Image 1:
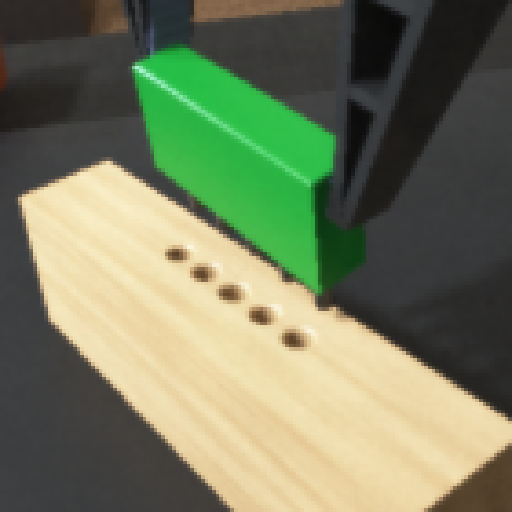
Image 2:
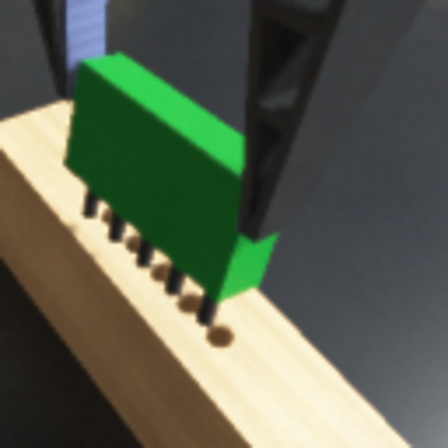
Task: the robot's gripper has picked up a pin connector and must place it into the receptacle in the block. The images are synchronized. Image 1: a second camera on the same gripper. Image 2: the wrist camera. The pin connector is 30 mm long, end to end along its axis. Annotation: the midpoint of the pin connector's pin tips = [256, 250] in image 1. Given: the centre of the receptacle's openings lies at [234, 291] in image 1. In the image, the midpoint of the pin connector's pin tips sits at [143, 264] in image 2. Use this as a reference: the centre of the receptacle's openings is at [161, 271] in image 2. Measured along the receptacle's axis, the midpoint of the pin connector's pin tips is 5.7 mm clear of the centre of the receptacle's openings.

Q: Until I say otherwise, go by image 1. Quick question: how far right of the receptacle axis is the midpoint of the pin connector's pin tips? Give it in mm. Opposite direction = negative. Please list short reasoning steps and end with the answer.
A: Lower end at [256, 250], receptacle at [234, 291]
Gap along the axis ≈ 5.7 mm
Pushed straight in, it lands at [259, 277]
Its miss has a component of 26.4 px right
Scale that way ≈ 5.95 px/mm
Offset = 26.4 / 5.95 = 4.4 mm
=> 4.4

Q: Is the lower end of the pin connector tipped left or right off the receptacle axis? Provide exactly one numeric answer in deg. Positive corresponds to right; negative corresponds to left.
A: 2

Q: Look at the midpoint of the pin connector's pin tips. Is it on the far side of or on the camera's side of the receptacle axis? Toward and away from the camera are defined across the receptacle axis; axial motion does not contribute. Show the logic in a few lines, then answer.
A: Image 1: lower end at [256, 250], receptacle at [234, 291]
Image 2: lower end at [143, 264], receptacle at [161, 271]
Let g be the gap along the axis, d the offset away from image 1's camera, and s the offset to the right in image 1
s ≈ 4.4 mm
In image 1 it looks 6.4 mm out along the axis: 0.8 g + 0.6 d - 0.01 s = 6.4
In image 2 it looks 0.4 mm out along the axis: 0.65 g - 0.74 d - 0.2 s = 0.4
Solving: g = 5.6 mm, d = 3.2 mm
=> Far side

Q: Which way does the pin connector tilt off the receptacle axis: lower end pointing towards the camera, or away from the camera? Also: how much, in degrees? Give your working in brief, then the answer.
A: If it were straight, the pin connector would be seen about 56° from end-on
It's seen about 44° from end-on
Its top leans 56 - 44 = 12° towards the camera, so its lower end points away from the camera
=> Away, 12°
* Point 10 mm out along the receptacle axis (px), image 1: [228, 241]
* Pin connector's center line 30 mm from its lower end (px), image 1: [236, 105]
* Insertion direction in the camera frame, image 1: [0.12, 0.86, 0.49]
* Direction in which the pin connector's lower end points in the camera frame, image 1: [0.16, 0.74, 0.65]
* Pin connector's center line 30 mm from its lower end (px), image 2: [179, 113]
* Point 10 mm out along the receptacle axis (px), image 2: [171, 235]
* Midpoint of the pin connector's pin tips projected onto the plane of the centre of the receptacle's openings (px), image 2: [137, 283]

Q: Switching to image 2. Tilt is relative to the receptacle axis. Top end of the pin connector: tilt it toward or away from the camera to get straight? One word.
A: toward

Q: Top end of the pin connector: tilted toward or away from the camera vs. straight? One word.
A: away
